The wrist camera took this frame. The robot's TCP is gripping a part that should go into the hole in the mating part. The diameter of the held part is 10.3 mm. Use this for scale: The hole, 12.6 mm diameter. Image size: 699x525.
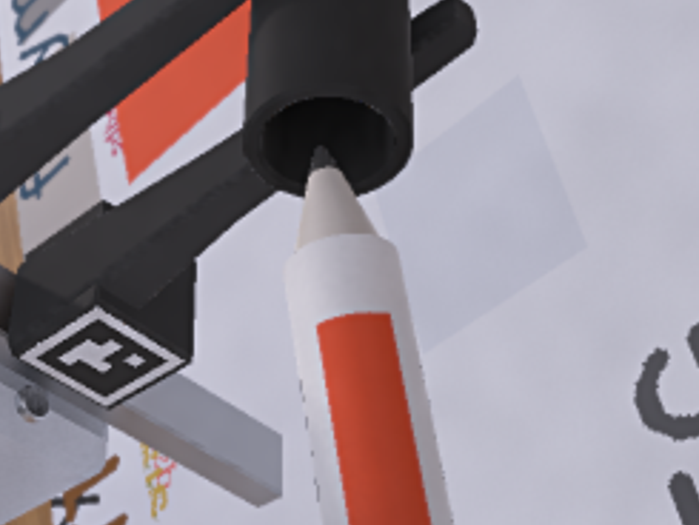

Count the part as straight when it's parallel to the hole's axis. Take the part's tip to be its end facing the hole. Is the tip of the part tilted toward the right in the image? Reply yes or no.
no

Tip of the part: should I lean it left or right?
Right.

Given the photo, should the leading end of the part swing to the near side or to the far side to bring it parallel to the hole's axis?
far side

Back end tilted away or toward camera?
away

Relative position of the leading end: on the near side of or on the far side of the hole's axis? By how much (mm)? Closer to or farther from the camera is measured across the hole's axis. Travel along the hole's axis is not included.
1.6 mm to the near side

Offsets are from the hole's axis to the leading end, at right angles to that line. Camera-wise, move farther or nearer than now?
Farther

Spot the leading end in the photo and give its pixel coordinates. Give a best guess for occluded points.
(320, 149)

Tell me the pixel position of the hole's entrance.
(327, 147)

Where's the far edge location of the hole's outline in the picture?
(326, 191)

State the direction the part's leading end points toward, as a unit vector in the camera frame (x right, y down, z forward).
[-0.09, -0.88, 0.47]

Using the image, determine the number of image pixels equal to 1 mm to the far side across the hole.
7.2

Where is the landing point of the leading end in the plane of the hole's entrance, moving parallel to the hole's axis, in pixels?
(320, 135)
